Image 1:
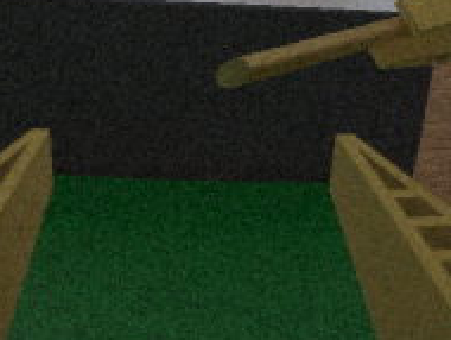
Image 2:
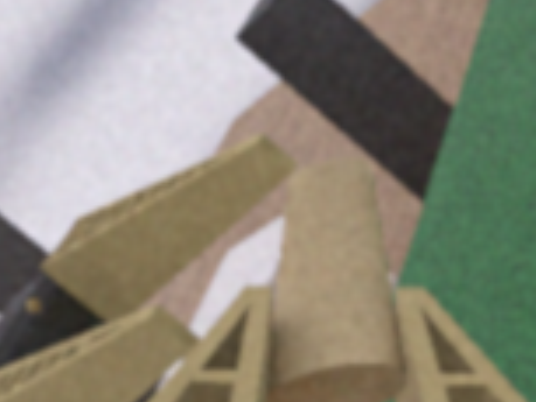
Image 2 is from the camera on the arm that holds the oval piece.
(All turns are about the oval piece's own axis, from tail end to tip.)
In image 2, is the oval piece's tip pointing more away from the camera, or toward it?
away
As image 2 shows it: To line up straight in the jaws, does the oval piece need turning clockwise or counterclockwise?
clockwise
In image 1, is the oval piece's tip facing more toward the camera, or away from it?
toward
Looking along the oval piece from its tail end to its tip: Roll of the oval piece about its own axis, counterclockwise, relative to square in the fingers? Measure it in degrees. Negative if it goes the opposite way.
+15
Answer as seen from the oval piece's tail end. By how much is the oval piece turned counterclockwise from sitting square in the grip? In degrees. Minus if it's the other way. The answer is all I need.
+15
